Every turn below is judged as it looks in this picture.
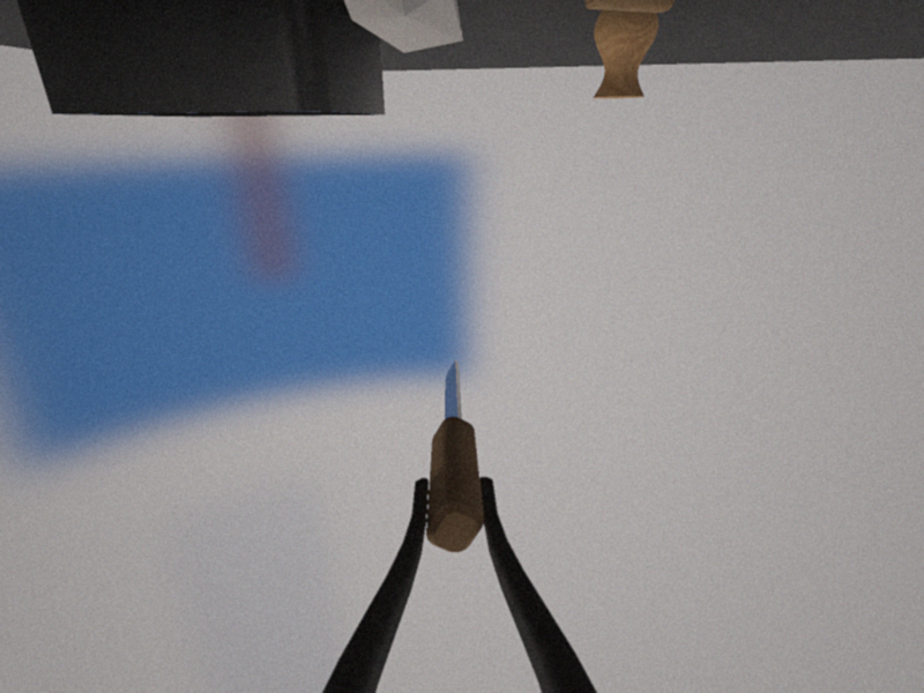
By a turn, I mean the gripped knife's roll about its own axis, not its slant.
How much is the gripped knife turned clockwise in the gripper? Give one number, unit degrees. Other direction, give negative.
30.0
